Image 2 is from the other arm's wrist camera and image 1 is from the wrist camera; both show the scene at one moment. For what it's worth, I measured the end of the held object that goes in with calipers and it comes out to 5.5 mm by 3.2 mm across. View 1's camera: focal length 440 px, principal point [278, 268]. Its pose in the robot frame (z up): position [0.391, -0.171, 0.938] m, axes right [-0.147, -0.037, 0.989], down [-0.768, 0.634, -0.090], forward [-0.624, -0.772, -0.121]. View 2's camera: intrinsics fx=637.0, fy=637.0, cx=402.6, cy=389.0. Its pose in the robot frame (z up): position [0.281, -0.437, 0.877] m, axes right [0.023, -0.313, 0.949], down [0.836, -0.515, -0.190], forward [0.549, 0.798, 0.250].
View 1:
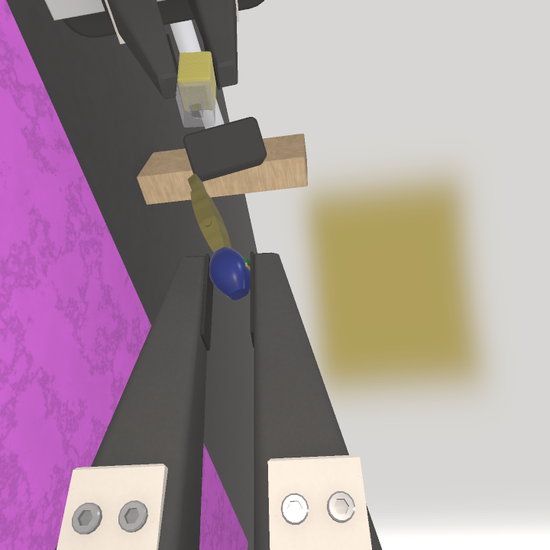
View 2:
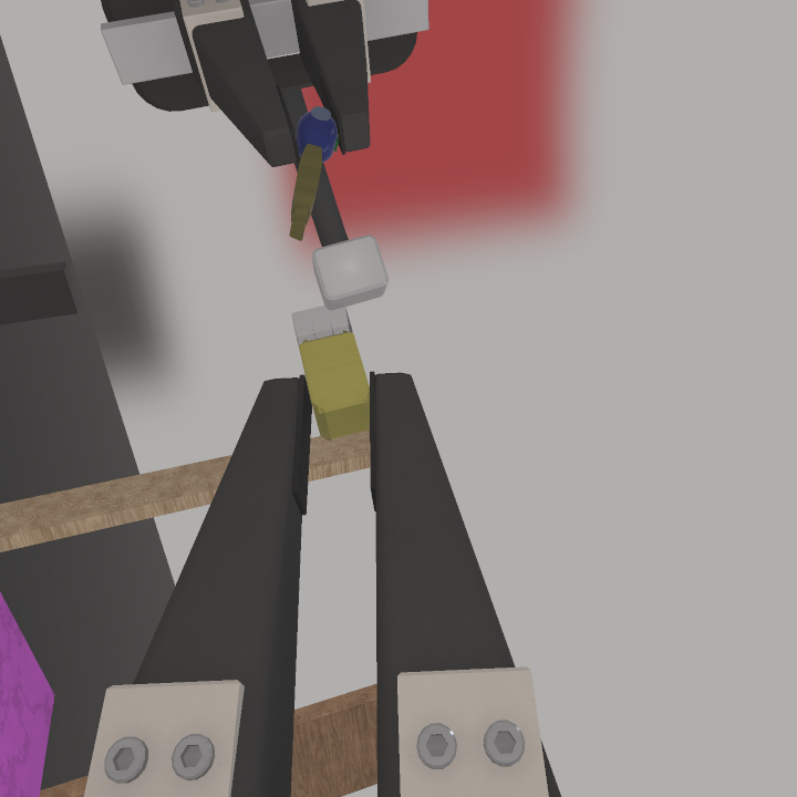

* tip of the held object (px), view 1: [194, 180]
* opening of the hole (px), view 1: [196, 111]
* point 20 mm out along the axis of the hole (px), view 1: [193, 155]
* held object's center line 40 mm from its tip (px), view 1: [236, 287]
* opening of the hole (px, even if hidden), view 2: [322, 328]
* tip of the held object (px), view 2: [297, 231]
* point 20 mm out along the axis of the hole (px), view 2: [305, 263]
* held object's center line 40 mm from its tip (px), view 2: [318, 126]
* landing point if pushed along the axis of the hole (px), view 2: [319, 318]
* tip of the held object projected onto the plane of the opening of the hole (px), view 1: [197, 118]
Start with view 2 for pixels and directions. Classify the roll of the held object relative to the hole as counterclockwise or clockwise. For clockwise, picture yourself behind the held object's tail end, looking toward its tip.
counterclockwise
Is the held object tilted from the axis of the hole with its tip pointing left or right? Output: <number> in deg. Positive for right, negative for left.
-18
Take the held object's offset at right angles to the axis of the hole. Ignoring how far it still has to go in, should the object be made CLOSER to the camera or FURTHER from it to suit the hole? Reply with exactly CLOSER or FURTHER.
FURTHER
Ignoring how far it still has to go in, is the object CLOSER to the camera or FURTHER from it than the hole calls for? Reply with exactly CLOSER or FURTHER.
CLOSER
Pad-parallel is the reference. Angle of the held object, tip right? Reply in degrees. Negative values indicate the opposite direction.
-19
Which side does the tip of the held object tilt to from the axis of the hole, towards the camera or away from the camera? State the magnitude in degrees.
0 degrees
